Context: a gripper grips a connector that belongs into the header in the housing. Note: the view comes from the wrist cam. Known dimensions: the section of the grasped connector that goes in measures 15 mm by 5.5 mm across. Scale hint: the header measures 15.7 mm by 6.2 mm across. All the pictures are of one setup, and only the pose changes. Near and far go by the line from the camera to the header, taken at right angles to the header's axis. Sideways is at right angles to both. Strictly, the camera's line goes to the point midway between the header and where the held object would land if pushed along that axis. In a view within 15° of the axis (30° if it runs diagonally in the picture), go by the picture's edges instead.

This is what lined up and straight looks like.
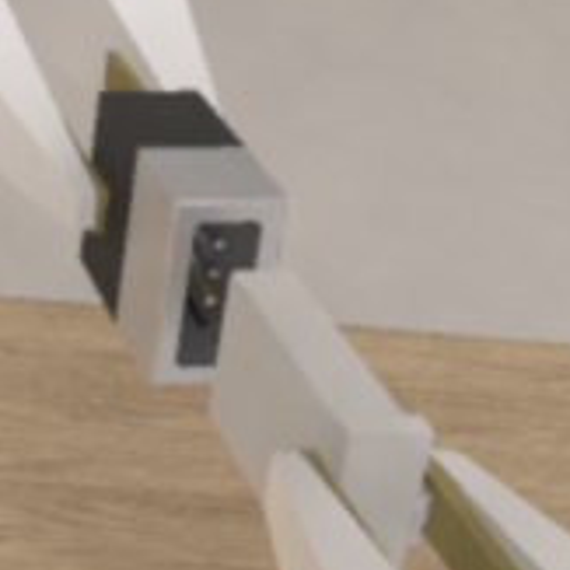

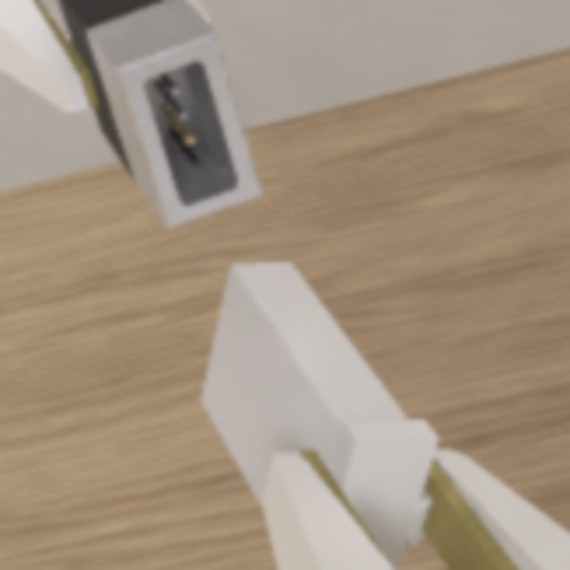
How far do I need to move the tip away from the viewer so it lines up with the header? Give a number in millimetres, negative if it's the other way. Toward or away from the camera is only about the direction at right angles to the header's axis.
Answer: -2.8
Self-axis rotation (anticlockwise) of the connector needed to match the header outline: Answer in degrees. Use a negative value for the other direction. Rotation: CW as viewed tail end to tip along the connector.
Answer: 23
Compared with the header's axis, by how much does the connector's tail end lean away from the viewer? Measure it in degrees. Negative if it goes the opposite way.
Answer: 3
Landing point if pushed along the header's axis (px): x=148, y=190

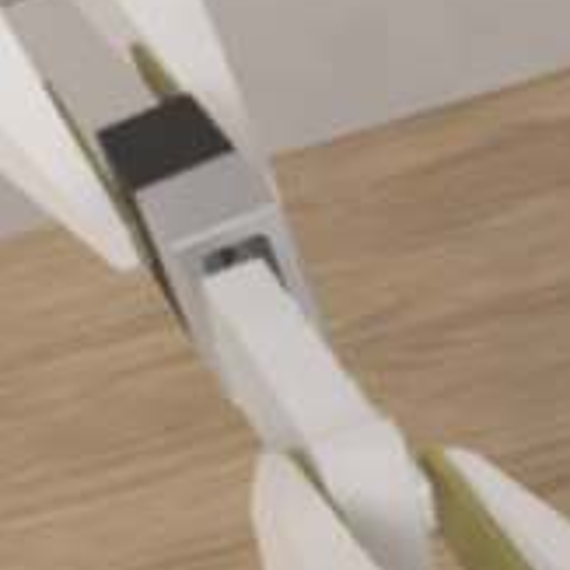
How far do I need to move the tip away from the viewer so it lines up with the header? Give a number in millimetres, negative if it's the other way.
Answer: 3.9
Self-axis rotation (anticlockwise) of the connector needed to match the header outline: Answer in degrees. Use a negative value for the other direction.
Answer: 3
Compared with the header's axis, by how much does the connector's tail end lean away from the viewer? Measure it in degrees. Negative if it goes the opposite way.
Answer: 5
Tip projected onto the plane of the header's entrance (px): x=221, y=290

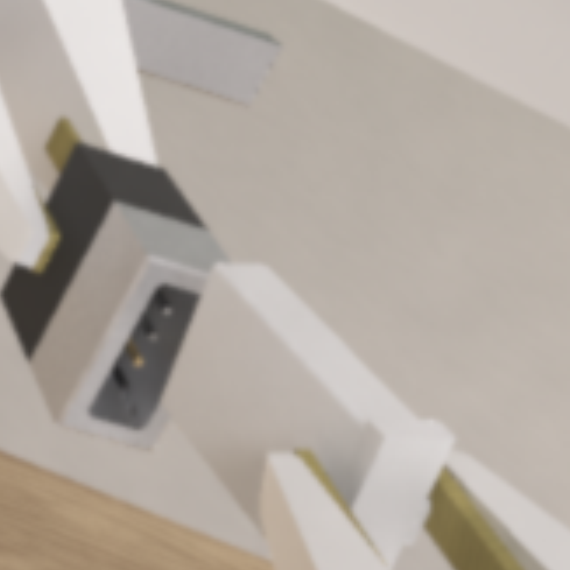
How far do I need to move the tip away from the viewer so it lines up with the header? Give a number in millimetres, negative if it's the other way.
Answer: 6.0
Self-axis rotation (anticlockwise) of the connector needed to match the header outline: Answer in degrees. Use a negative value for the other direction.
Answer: -9
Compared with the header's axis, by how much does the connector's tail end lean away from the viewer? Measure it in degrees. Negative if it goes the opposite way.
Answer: 8
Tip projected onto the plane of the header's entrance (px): x=179, y=284
